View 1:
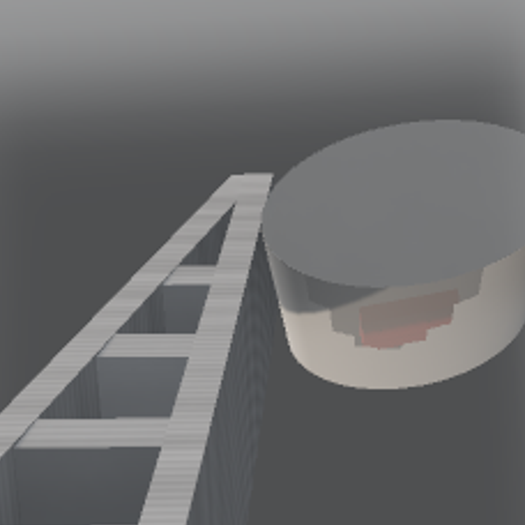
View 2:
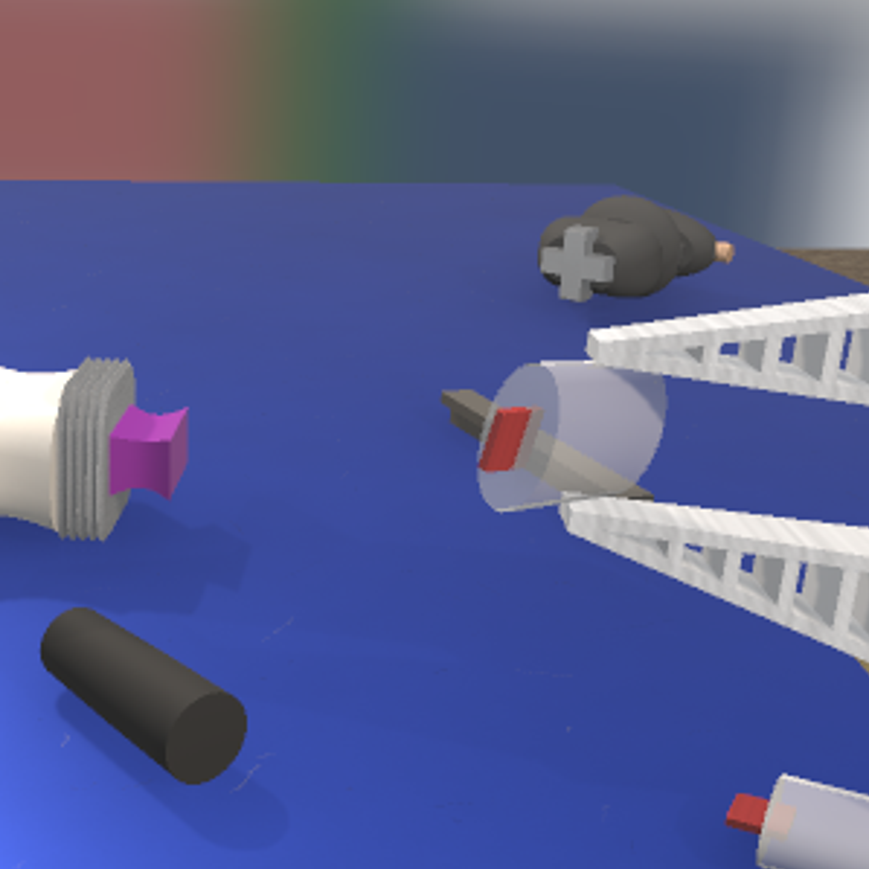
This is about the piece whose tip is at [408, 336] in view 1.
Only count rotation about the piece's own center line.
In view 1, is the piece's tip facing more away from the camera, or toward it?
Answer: Away

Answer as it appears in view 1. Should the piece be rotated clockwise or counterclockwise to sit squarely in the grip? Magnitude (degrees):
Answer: 10° clockwise

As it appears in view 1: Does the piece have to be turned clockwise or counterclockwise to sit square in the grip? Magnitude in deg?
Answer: 10° clockwise
